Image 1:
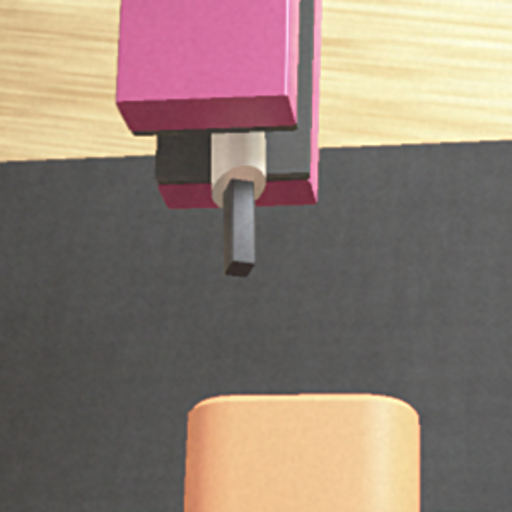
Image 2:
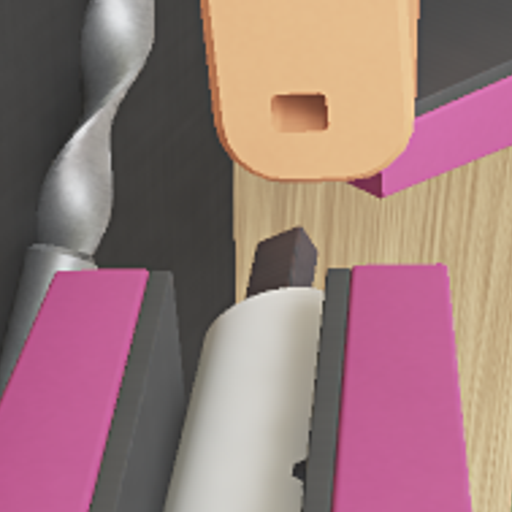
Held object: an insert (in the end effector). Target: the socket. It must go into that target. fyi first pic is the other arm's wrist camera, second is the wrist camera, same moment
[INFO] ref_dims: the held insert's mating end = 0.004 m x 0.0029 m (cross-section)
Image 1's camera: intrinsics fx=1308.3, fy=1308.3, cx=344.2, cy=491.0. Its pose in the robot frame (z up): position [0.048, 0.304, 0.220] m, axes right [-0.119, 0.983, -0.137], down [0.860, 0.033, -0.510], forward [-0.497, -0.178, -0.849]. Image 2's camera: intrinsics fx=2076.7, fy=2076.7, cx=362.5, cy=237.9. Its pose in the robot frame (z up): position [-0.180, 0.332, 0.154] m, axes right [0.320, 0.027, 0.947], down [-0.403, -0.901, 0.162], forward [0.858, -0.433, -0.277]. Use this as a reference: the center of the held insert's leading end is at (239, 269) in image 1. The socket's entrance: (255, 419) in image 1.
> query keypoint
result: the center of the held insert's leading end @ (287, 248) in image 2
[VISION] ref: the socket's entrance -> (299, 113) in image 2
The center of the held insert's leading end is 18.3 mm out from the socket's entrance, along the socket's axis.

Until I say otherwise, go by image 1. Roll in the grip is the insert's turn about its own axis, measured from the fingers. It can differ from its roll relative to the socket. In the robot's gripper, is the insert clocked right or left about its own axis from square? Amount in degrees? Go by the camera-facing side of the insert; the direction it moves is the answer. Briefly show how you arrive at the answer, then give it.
Across its tip, its midline runs from (227, 267) to (251, 270)
Square in the fingers, that would run from (227, 270) to (251, 268)
So it's rolled about 25° right
=> Right, 25°
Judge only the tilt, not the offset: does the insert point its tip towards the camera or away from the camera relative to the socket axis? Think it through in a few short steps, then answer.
Tip at (239, 269)
10 mm back along its center line: (238, 192)
If it were straight, that would be at (242, 190)
The difference has a component of 1.9 px away from the camera
At about 3.91 px/mm, that's 1.9 / 3.91 = 0.5 mm
Its rear end leans asin(0.5 / 10) = 3° that way, so its tip points towards the camera
=> Towards
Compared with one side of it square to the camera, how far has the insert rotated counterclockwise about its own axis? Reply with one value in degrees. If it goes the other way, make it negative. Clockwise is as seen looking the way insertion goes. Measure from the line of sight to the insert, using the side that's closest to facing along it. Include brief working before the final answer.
Across its tip, its midline runs from (227, 267) to (251, 270)
Square to the camera, that would run from (226, 269) to (252, 269)
So it's rolled about 16° counterclockwise
=> 16
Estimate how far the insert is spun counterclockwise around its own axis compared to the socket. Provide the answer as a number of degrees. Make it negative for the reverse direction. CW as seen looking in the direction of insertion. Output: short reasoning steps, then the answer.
Across its tip, its midline runs from (227, 267) to (251, 270)
Matched to the socket, that would run from (226, 270) to (252, 268)
So it's rolled about 24° counterclockwise
=> 24
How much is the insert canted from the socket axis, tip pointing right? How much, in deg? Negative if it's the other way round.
3
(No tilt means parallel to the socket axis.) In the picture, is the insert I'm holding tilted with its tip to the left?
No
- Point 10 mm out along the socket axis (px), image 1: (257, 336)
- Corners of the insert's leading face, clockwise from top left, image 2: (254, 242), (301, 223), (320, 253), (273, 272)
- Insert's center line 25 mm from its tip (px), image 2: (247, 455)
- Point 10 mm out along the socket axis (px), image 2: (291, 168)
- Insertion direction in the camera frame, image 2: [0.04, -0.49, 0.87]
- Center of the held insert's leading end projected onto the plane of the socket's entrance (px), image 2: (302, 139)
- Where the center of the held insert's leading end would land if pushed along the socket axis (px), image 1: (233, 419)
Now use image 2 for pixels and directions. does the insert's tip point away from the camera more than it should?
no
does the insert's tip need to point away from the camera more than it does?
yes
